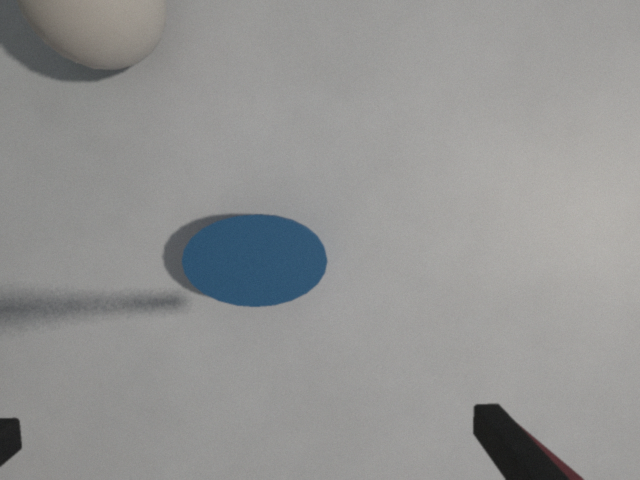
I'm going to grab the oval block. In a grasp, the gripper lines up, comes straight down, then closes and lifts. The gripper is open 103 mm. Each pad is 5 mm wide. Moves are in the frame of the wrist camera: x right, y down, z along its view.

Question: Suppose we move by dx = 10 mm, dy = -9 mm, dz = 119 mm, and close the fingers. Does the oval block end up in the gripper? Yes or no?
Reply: No

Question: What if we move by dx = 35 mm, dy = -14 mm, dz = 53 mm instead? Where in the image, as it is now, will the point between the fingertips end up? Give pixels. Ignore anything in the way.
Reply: (370, 318)

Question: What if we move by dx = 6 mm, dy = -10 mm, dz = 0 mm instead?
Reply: (276, 381)

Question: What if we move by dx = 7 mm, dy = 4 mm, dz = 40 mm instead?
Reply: (292, 381)
